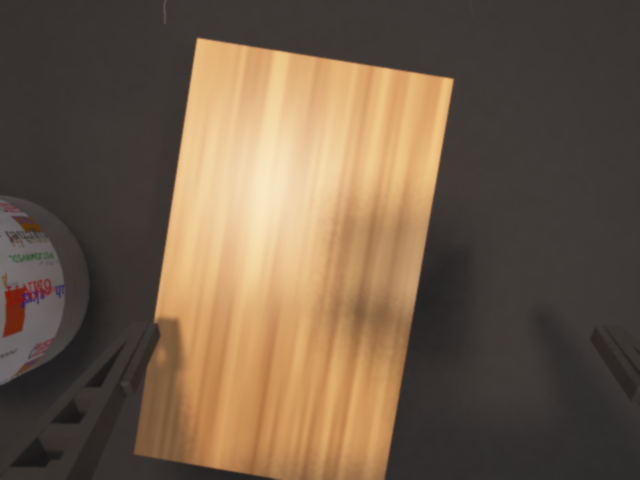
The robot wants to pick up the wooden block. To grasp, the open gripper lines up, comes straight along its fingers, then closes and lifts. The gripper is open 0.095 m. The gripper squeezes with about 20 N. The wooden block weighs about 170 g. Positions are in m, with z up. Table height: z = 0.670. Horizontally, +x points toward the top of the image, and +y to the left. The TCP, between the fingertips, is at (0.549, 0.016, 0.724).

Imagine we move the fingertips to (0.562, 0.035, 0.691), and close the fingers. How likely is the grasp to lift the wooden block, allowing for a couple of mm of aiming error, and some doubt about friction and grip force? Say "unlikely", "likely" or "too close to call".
likely

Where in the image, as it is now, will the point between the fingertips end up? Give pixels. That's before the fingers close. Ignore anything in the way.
(296, 261)

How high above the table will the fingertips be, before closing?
0.021 m
